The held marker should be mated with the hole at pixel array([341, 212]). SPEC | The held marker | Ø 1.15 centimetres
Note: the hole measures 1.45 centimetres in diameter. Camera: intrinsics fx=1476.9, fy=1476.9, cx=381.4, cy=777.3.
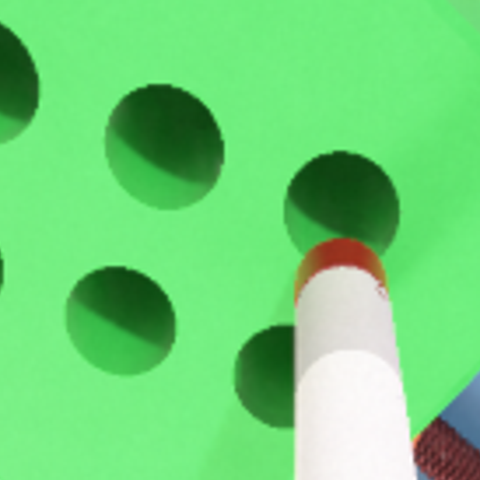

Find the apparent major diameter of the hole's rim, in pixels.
121 px
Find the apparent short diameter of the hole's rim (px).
116 px
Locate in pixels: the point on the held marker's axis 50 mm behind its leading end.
(354, 460)
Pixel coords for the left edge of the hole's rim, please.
(283, 207)
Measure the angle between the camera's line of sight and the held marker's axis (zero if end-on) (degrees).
20°
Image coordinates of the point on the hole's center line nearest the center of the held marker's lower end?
(341, 216)
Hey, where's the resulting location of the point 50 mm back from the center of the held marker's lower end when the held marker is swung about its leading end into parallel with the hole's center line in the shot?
(329, 449)
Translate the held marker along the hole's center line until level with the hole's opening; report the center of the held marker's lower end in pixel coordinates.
(341, 277)
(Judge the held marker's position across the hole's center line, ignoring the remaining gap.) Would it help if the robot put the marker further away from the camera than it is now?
No
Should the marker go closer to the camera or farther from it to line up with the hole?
Closer
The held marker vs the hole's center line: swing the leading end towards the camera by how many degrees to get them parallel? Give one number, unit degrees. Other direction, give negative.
-1
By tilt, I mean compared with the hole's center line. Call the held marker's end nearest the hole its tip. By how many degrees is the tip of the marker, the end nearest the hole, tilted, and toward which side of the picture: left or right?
3° to the left
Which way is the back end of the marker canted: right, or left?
It's canted right.
